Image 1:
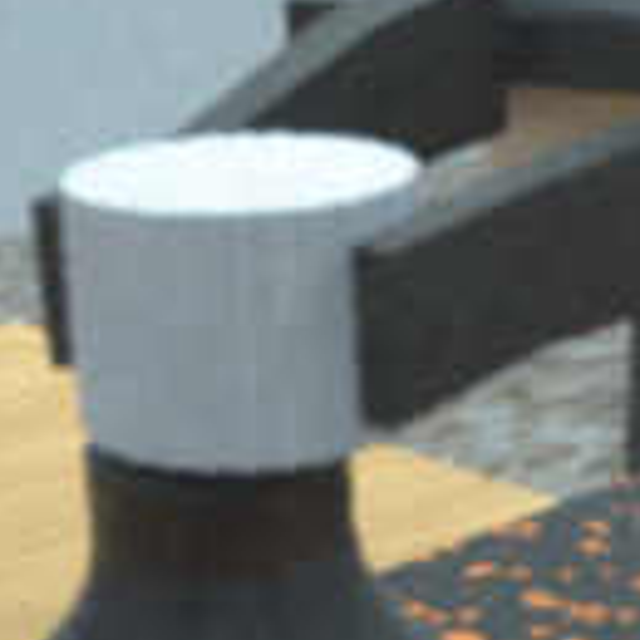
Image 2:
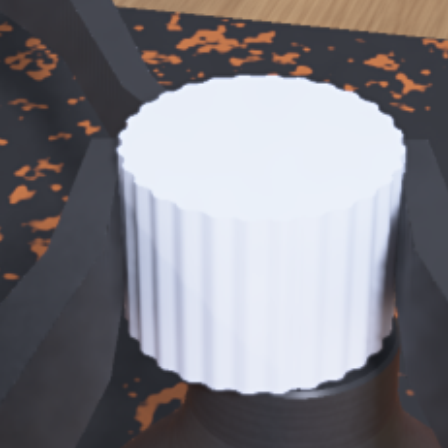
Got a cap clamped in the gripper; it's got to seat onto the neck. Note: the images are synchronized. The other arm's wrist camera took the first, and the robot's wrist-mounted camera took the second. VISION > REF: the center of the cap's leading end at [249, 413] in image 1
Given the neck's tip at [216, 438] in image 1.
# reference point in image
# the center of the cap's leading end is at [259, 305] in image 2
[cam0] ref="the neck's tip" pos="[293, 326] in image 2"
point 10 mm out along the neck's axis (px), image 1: [210, 345]
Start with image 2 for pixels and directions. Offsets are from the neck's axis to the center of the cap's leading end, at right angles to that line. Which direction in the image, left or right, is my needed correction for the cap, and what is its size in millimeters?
Right, 4.4 mm
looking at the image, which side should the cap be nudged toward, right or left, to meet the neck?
right
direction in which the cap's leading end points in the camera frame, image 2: [-0.01, 0.87, 0.49]
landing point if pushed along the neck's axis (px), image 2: [259, 327]
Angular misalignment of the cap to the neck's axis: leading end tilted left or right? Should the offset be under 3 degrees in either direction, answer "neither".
neither
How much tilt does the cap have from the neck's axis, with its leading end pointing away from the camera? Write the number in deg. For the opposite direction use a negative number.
2
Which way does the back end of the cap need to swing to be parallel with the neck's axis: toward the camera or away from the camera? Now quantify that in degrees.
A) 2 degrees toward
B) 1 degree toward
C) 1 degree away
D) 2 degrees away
D
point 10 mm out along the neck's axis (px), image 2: [294, 262]
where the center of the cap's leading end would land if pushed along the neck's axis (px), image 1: [251, 444]
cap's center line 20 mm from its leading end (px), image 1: [240, 218]
